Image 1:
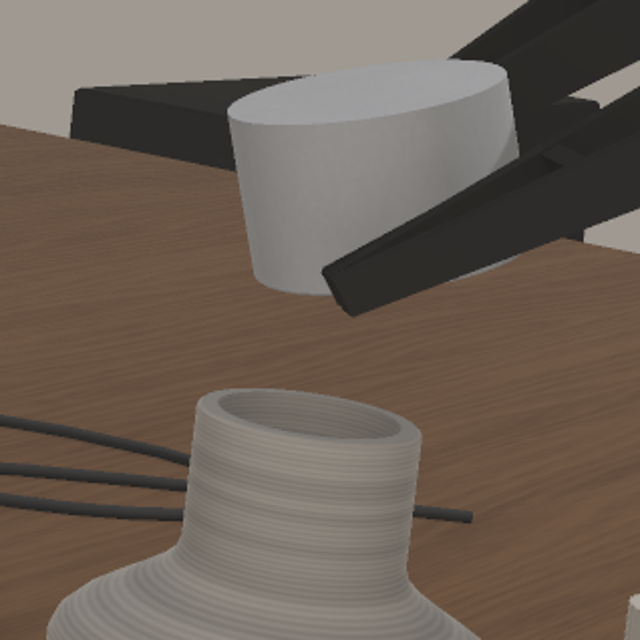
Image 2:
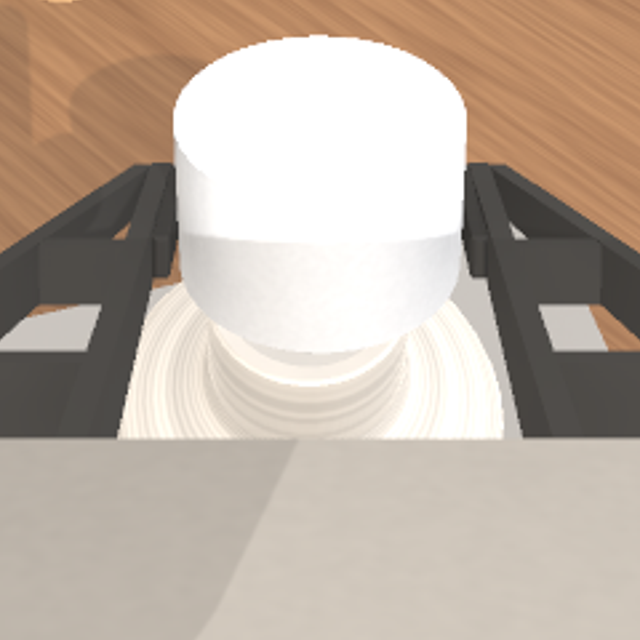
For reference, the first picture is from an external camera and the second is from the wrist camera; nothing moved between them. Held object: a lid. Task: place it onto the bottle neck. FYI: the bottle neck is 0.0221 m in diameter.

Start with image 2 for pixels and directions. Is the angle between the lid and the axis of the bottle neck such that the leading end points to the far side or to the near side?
Near side

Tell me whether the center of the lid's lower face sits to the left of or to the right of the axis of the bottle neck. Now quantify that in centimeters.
0.11 cm right

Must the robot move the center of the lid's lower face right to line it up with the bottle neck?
No

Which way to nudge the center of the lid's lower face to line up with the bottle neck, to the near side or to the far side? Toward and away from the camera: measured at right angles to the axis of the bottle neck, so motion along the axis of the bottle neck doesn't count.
Far side

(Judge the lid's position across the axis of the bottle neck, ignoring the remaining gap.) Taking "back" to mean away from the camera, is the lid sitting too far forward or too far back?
too far forward

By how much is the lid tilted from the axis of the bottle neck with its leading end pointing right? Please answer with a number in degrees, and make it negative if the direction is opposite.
1
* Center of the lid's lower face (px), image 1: [392, 257]
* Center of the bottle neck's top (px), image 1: [309, 414]
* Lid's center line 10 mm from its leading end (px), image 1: [376, 158]
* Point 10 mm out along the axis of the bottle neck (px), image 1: [321, 314]
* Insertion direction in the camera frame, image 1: [-0.11, 0.99, 0.04]
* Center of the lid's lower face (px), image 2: [319, 257]
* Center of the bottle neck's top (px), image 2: [308, 291]
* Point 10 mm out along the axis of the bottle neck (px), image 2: [309, 236]
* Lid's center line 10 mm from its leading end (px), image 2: [319, 174]
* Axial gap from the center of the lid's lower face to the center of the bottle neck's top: 1.62 cm
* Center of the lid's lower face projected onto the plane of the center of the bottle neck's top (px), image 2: [317, 346]
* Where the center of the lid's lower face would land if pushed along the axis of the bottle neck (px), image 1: [372, 418]

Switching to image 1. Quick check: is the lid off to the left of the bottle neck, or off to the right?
It's off to the right.

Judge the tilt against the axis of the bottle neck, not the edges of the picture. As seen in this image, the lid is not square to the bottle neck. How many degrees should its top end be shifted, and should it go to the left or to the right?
15 degrees, to the right

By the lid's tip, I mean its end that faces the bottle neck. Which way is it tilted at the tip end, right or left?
right
